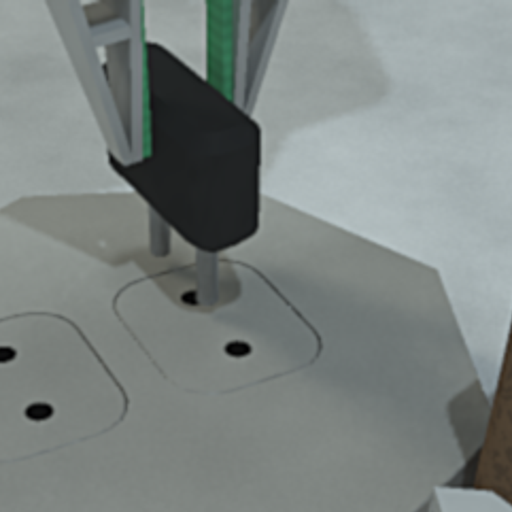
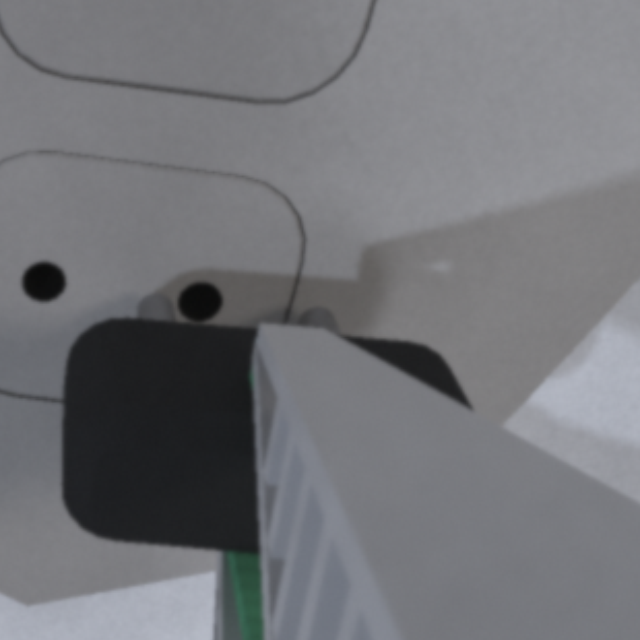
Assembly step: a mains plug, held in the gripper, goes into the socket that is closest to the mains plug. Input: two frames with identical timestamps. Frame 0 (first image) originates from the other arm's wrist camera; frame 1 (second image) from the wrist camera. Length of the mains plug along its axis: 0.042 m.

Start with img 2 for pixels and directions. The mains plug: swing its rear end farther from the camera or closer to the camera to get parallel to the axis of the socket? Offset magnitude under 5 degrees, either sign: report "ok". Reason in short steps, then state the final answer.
Tip at [235, 315]
10 mm back along its center line: [244, 351]
If it were straight, that would be at [246, 355]
The difference has a component of 3.7 px closer to the camera
At about 7.76 px/mm, that's 3.7 / 7.76 = 0.5 mm
Its rear end leans asin(0.5 / 10) = 3° that way, so its tip points farther from the camera
=> ok

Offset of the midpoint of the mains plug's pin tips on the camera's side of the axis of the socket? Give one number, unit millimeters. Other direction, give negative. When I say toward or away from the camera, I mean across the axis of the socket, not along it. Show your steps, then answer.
Img 2: tip at [235, 315], socket at [122, 292]
Img 1: tip at [183, 276], socket at [215, 322]
Let g be the gap along the axis, d the offset away from img 2's camera, and s the offset to the right in img 2
s ≈ 12.5 mm
In img 2 it looks 4.5 mm out along the axis: 0.44 g + 0.89 d - 0.08 s = 4.5
In img 1 it looks 9.3 mm out along the axis: 0.81 g + 0.45 d + 0.38 s = 9.3
Solving: g = 3.0 mm, d = 4.7 mm
=> -4.7

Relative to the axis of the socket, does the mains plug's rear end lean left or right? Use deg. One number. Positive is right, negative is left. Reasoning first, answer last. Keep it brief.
Tip at [235, 315]
10 mm back along its center line: [244, 351]
If it were straight, that would be at [246, 355]
The difference has a component of 1.2 px left
At about 9.12 px/mm, that's 1.2 / 9.12 = 0.1 mm
Its rear end leans asin(0.1 / 10) = 1° that way, so its tip points right
=> -1

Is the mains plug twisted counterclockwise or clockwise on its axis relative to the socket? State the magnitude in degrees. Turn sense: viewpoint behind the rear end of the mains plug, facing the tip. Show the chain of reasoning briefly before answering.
Across its tip, its midline runs from [137, 306] to [333, 323]
Matched to the socket, that would run from [138, 301] to [332, 328]
So it's rolled about 4° counterclockwise
=> 4 degrees counterclockwise

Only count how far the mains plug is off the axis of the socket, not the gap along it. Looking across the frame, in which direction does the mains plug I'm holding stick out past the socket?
To the right.

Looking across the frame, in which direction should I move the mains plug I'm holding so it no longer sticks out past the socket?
To the left.

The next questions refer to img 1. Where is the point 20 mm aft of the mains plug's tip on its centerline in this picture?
[181, 190]

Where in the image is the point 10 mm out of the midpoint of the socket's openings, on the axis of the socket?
[215, 280]

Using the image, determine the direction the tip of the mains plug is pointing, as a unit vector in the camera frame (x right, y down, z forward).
[0.04, 0.67, 0.74]

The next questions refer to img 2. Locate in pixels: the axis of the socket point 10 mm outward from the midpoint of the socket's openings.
[126, 330]

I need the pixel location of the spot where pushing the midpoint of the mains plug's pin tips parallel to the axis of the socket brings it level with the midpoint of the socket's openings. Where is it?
[232, 304]

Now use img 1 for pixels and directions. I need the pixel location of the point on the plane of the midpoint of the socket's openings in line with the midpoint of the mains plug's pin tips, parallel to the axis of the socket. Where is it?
[183, 288]
